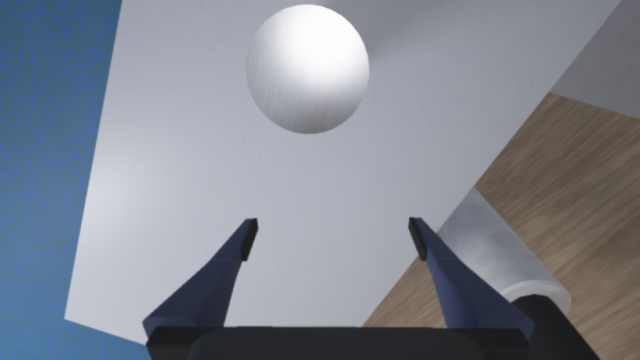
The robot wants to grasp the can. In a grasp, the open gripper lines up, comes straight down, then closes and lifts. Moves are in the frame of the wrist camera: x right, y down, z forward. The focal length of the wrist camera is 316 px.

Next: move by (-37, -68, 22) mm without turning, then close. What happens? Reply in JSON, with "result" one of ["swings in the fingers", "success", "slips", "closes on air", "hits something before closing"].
{"result": "hits something before closing"}

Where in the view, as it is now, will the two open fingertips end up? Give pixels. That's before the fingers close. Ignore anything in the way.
(195, 87) and (323, 84)
